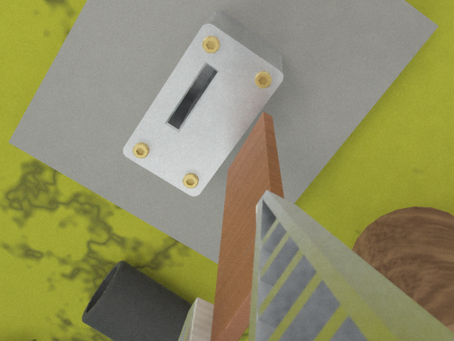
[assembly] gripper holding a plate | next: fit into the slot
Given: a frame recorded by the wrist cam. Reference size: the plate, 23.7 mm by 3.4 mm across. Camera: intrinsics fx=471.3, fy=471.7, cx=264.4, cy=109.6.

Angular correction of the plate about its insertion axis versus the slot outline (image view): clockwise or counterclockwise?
clockwise

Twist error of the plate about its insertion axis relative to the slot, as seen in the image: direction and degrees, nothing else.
counterclockwise 4°

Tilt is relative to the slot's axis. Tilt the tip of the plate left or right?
Right

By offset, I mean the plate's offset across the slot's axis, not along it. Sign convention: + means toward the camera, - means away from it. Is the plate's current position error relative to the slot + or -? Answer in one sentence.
The error is -.

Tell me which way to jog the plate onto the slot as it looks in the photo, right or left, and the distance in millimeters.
Left, 23 millimeters

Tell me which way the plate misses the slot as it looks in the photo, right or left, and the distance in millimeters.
Right, 23 millimeters

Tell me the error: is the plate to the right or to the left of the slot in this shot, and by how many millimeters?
To the right, 23 millimeters

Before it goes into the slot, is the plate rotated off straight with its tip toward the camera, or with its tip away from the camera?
It's rotated with its tip away from the camera.

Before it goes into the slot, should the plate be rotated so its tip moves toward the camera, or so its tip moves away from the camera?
It should be rotated so its tip moves toward the camera.
